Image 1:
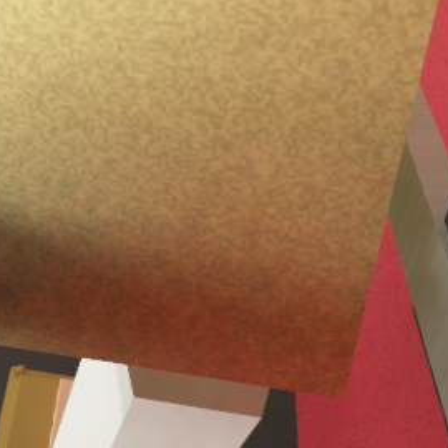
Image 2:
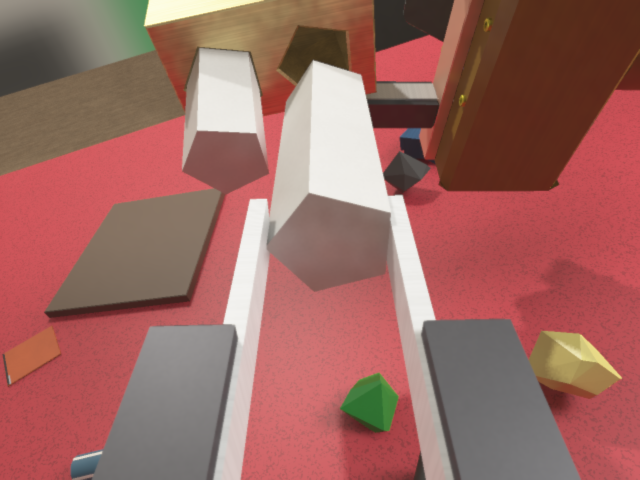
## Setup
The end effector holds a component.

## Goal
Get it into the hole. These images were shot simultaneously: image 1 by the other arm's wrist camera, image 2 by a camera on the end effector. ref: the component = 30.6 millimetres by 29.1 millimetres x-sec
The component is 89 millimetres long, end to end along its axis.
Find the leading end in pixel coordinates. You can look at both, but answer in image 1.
(199, 323)
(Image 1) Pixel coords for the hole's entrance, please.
(180, 215)
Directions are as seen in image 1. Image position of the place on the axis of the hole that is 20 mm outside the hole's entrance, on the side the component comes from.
(177, 309)
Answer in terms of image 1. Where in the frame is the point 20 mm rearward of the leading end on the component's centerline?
(170, 380)
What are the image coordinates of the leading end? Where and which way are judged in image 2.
(327, 100)
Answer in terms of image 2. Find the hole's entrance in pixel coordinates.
(317, 61)
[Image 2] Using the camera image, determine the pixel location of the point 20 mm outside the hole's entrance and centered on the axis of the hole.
(324, 88)
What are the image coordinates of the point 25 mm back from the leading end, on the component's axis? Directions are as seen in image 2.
(328, 128)
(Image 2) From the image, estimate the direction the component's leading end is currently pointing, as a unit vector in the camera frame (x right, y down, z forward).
[0.00, -0.64, 0.77]
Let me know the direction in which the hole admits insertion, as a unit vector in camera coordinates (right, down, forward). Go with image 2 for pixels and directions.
[-0.15, -0.78, 0.61]
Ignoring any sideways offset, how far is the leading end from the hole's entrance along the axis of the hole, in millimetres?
22.3 mm
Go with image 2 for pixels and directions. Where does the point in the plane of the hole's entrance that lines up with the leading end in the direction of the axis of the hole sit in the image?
(318, 69)
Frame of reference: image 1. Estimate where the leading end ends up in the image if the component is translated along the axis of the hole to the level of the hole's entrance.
(205, 219)
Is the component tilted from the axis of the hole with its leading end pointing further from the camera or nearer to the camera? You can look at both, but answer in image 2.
further
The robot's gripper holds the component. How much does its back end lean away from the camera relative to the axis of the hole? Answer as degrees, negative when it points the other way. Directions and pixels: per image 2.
-14
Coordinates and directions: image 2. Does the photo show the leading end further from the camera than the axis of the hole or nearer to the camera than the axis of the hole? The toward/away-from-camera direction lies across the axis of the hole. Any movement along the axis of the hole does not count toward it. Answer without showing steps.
further
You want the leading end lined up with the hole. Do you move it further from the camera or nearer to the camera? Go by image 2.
nearer
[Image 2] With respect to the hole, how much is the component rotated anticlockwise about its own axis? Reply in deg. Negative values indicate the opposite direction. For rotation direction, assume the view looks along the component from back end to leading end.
-7
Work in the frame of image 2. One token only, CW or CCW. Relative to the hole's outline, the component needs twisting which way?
CCW
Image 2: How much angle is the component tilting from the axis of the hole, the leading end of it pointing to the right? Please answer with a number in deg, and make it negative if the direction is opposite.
+5
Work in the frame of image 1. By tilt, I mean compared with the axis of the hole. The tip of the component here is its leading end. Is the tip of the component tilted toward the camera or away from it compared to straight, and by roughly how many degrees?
Toward the camera, 8°
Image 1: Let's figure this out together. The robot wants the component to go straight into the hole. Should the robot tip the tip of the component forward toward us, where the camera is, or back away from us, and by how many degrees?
Back away from us, 8 degrees.
